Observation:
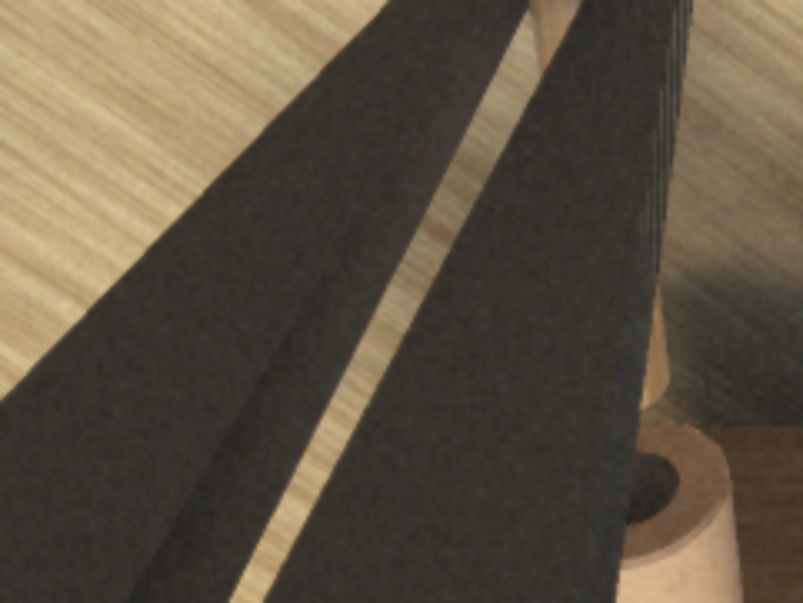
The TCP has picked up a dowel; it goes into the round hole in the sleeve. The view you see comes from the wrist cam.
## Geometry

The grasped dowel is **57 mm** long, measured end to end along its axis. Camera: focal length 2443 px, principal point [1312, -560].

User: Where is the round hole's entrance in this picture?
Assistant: [630, 488]
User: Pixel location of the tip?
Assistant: [627, 390]
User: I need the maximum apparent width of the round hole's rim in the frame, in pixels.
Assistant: 102
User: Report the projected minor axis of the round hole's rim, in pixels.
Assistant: 70
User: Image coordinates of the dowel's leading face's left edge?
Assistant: [593, 398]
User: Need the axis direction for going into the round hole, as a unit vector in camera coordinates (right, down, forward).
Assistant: [-0.01, 0.92, 0.38]
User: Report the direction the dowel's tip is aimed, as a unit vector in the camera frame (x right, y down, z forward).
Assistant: [-0.01, 0.92, 0.38]
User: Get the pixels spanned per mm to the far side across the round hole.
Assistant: 11.5
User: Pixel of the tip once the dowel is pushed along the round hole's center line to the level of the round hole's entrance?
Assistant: [638, 480]
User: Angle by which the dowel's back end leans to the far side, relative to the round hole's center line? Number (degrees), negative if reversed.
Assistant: 0
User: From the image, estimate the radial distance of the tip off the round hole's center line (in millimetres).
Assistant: 0.8
